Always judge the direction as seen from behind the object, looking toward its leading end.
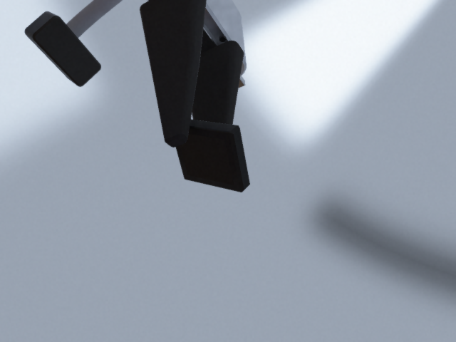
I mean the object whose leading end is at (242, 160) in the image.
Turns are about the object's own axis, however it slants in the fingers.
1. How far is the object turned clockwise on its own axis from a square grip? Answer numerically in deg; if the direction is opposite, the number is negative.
-31
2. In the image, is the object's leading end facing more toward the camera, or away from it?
Toward
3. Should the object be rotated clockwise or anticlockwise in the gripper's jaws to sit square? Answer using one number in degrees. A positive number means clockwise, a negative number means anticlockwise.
31
